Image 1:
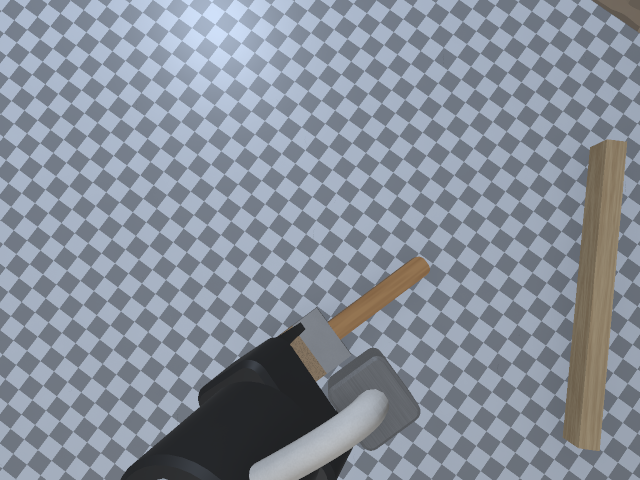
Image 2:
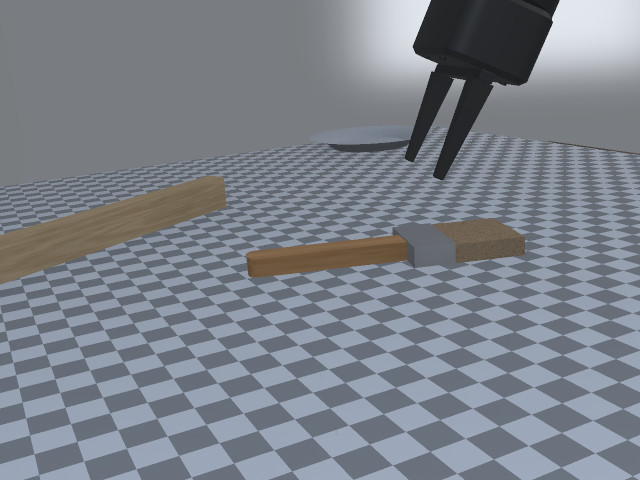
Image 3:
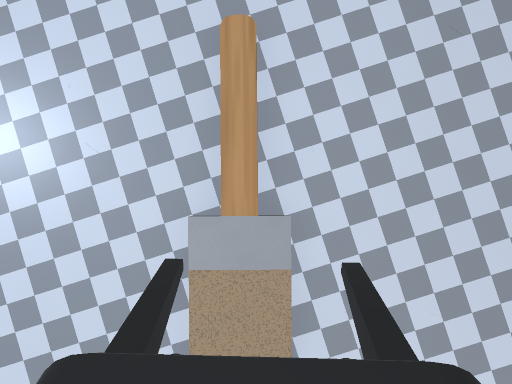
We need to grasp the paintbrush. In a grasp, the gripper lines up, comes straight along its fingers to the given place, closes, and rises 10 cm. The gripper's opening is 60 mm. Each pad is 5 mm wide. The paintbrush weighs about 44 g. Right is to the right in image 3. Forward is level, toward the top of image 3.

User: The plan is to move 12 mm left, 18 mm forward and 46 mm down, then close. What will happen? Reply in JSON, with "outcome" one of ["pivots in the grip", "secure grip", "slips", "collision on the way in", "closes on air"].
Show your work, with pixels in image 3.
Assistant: Open fingertips: [179, 212] and [299, 214]
Their height above the table: 7 mm
Way in: clear.
The fingers overlap it by 7 mm from their tips.
Width at the pads: 49 mm
Once gripped, the pads press on it head-on.
Weight: about 44 g
Center of mass: [240, 222]
The pads can hold that.
Answer: {"outcome": "secure grip"}
